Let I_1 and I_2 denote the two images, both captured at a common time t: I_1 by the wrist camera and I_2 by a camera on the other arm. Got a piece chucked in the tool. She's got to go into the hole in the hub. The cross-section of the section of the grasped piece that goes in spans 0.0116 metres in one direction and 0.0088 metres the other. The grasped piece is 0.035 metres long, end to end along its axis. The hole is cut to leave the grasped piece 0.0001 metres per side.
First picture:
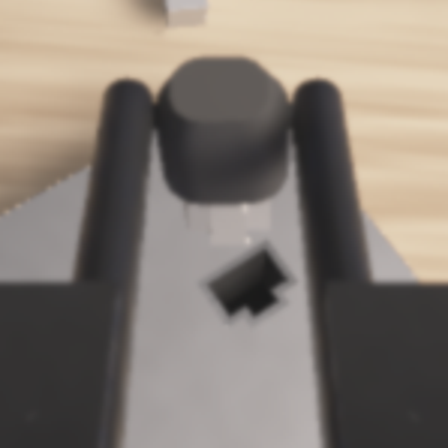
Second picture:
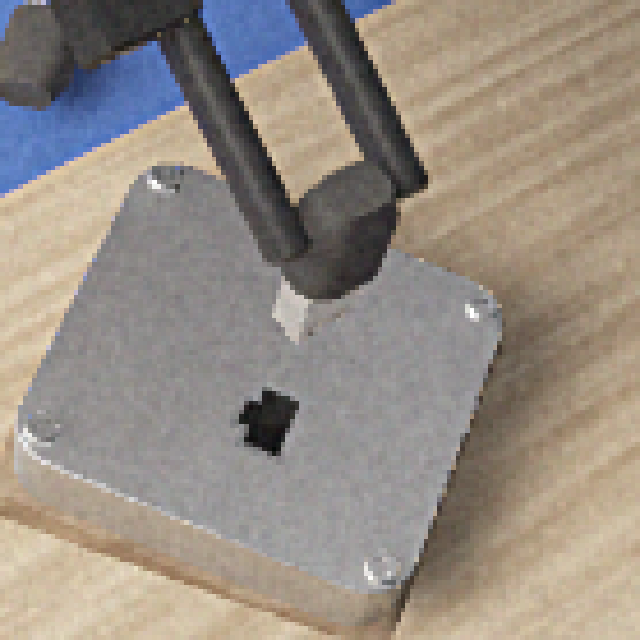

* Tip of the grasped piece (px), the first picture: (229, 209)
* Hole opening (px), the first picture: (247, 282)
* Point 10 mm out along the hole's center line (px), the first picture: (249, 258)
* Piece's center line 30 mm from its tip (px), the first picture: (221, 108)
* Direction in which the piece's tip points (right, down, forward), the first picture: [0.04, 0.55, 0.84]
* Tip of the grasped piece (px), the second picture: (311, 314)
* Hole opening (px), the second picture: (271, 422)
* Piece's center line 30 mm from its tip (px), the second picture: (348, 209)
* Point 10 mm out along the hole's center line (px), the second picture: (280, 396)
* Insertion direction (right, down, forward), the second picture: [-0.18, 0.45, 0.88]
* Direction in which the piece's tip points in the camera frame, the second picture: [-0.20, 0.50, 0.84]
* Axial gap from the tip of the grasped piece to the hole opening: 32.4 mm
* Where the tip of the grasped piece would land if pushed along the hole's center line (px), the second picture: (281, 403)
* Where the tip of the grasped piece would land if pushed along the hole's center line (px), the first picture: (225, 294)

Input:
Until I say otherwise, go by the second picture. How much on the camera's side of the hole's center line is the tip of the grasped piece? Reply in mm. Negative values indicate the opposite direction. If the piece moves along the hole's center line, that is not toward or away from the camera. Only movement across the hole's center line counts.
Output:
-4.2

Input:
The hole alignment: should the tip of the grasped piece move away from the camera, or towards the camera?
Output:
Towards

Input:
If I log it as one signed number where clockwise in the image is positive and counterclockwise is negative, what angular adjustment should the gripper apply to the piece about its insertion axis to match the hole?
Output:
-33°

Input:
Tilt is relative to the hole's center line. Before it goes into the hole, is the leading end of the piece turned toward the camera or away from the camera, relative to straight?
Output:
toward

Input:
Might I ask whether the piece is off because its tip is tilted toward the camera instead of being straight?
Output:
Yes

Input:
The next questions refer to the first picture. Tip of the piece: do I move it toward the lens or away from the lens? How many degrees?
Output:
Toward the lens, 2°

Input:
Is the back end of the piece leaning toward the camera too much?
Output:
Yes
